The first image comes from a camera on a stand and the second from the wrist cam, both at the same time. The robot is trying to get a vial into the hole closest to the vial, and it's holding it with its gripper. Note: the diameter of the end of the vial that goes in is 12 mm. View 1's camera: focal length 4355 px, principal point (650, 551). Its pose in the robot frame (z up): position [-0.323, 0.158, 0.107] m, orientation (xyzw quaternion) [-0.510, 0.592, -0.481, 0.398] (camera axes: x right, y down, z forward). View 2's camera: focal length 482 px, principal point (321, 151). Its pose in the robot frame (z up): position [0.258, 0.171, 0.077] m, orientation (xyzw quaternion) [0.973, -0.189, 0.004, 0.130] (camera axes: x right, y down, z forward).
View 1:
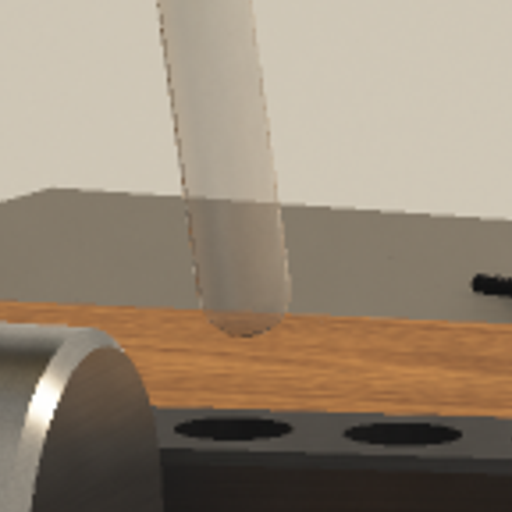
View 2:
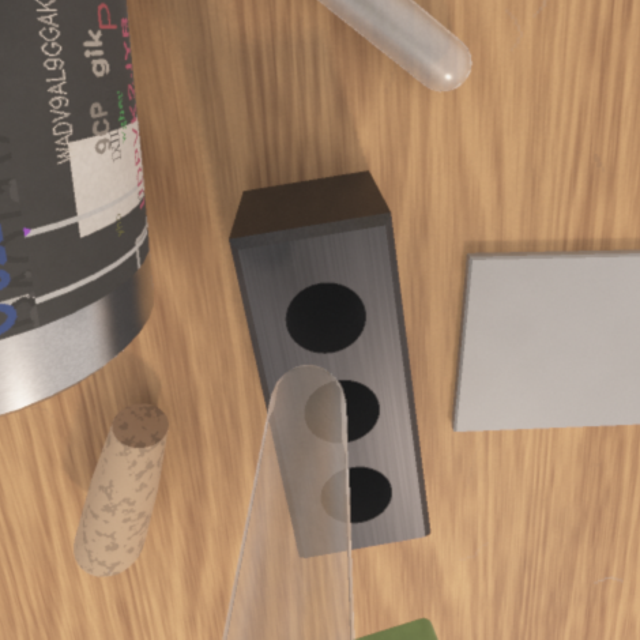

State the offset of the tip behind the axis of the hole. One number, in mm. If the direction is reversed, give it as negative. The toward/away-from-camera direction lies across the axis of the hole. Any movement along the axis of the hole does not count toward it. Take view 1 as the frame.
-4.6

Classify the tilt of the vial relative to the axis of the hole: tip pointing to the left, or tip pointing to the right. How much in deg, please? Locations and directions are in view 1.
right, 8°

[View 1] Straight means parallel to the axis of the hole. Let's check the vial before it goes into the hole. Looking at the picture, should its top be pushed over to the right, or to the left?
Right

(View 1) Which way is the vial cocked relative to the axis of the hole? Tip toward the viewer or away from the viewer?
away

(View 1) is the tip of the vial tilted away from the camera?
yes

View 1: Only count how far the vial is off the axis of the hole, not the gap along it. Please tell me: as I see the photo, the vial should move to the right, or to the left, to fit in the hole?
To the left

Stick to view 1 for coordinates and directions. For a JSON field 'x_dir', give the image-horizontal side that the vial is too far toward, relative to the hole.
right

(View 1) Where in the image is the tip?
(250, 335)

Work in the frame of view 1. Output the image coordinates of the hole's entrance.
(233, 428)

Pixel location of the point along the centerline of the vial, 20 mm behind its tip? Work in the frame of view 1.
(229, 185)

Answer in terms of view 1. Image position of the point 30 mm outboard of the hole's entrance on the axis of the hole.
(233, 203)

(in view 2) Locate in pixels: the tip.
(309, 383)

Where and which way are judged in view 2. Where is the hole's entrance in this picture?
(326, 318)

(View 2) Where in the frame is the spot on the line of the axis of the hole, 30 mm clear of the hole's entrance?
(340, 448)

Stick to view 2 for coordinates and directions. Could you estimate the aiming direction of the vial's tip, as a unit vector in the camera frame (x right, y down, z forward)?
[0.03, -0.14, 0.99]

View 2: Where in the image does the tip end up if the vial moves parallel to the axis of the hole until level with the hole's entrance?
(307, 334)

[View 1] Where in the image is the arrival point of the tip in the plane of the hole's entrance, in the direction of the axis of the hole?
(250, 435)
